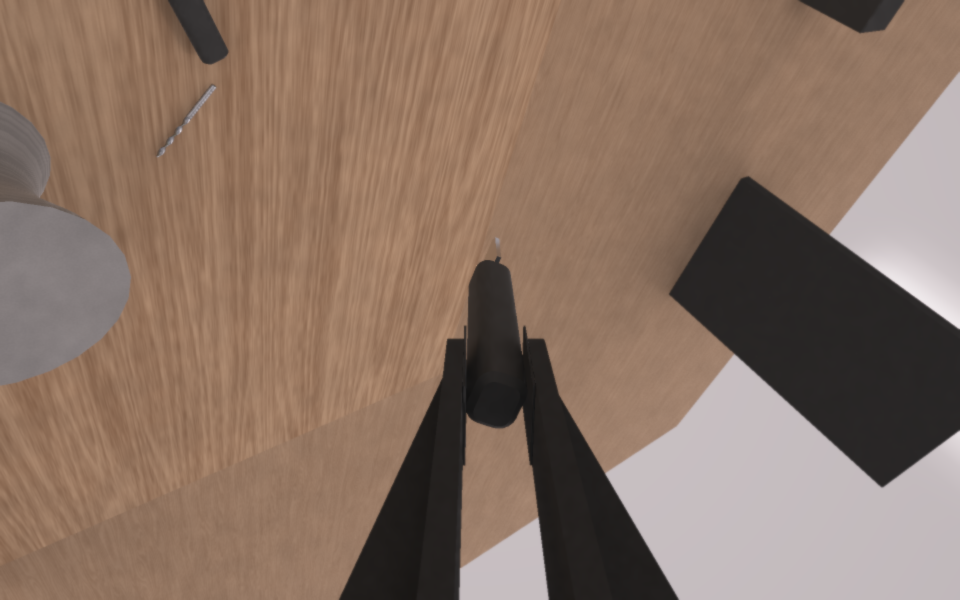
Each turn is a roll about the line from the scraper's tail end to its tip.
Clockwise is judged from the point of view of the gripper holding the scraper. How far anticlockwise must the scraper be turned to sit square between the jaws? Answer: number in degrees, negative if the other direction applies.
+21
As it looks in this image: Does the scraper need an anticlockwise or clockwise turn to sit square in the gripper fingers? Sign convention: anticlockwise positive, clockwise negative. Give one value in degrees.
+21
